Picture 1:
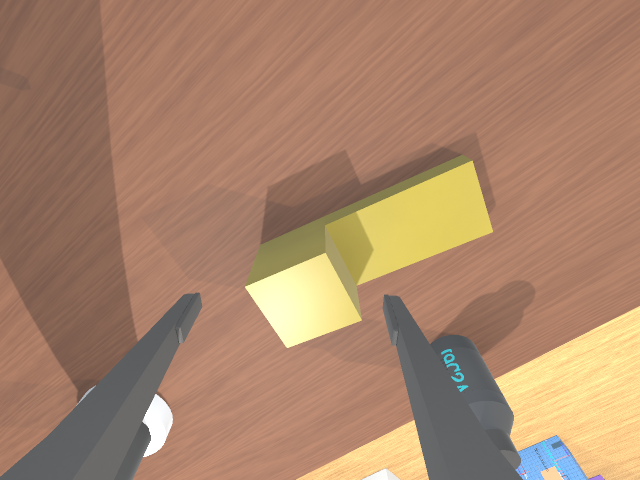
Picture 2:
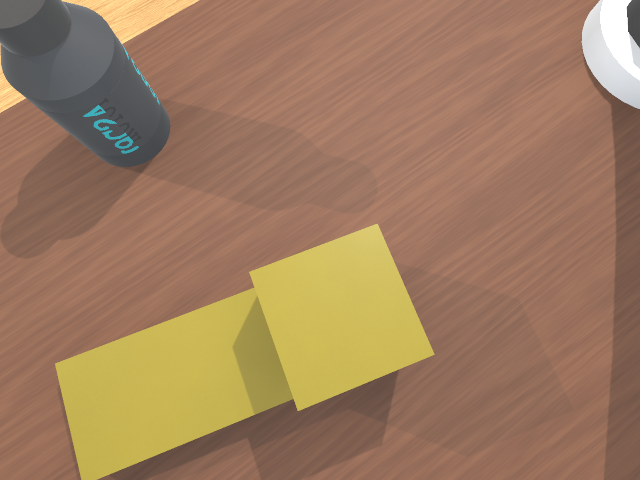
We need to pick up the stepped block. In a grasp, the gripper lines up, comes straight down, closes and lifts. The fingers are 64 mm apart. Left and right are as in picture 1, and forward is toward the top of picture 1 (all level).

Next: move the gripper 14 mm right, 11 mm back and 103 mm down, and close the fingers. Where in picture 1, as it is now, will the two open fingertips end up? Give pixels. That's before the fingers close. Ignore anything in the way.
(277, 217) and (377, 218)

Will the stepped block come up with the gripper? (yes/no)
no

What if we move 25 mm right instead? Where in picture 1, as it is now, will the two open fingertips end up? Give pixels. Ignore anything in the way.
(271, 299) and (453, 301)

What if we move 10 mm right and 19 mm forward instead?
(222, 251) and (417, 253)

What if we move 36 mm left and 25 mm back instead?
(119, 353) and (285, 355)

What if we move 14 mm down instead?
(212, 278) and (377, 280)

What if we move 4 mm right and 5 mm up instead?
(207, 308) and (396, 310)

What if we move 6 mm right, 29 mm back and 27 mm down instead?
(242, 315) and (382, 317)

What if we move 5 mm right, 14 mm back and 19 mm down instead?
(233, 300) and (386, 302)
